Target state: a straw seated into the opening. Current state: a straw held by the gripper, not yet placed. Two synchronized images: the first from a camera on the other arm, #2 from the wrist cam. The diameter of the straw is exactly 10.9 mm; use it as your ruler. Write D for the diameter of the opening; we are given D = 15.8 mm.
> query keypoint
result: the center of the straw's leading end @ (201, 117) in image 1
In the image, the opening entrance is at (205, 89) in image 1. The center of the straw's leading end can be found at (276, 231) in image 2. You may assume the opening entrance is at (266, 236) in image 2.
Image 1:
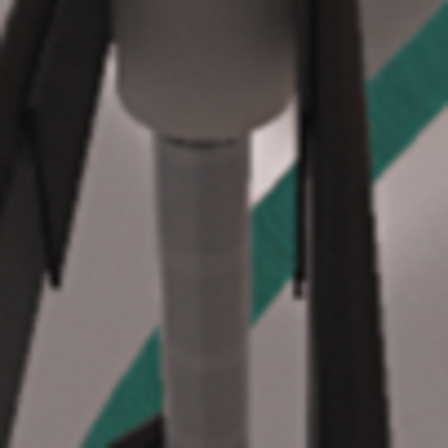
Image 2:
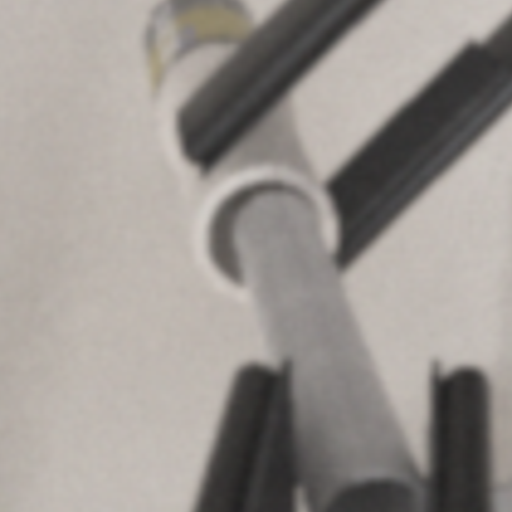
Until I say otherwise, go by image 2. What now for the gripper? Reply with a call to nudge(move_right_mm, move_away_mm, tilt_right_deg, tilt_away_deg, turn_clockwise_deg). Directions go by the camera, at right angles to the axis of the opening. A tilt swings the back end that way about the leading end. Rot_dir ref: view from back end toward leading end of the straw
nudge(-1.5, 1.2, 1, 0, 0)
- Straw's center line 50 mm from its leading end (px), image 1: (207, 419)
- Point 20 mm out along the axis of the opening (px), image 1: (209, 228)
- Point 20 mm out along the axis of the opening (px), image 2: (286, 296)
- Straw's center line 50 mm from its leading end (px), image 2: (334, 408)
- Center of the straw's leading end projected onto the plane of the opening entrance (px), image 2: (273, 225)
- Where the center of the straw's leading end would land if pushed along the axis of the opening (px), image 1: (200, 99)

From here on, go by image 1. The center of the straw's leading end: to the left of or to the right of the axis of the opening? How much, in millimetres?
Left, 0.5 mm
